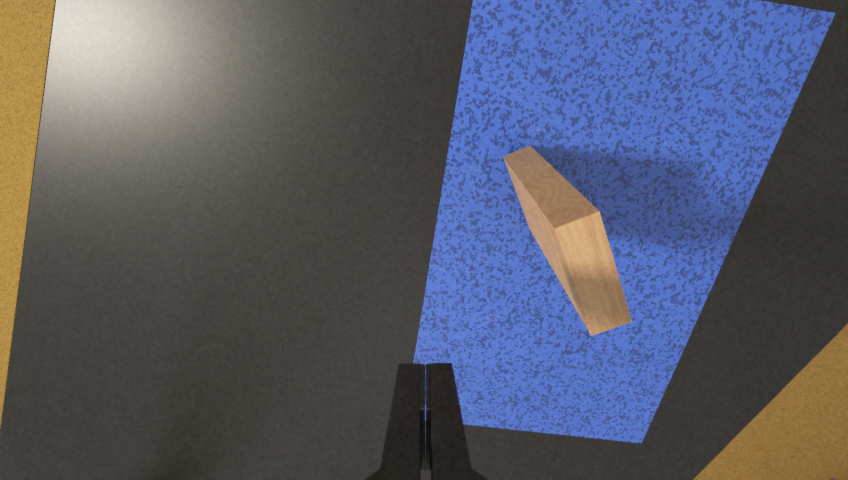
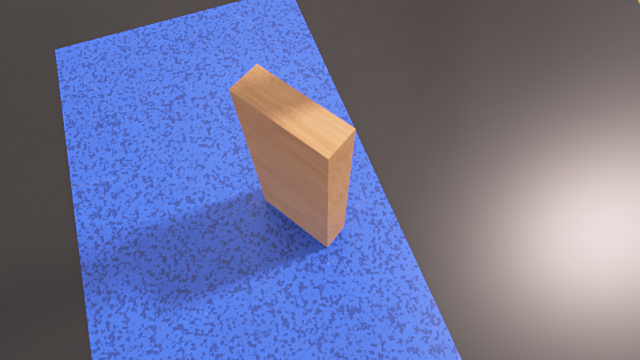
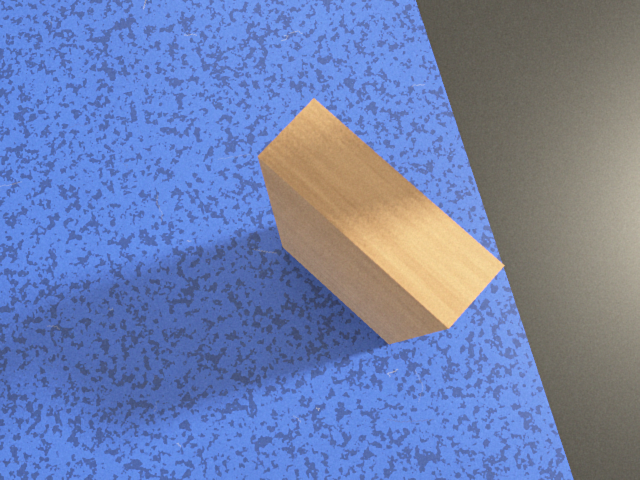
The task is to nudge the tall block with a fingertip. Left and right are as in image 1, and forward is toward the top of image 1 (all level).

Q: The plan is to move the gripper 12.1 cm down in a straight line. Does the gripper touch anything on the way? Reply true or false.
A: false
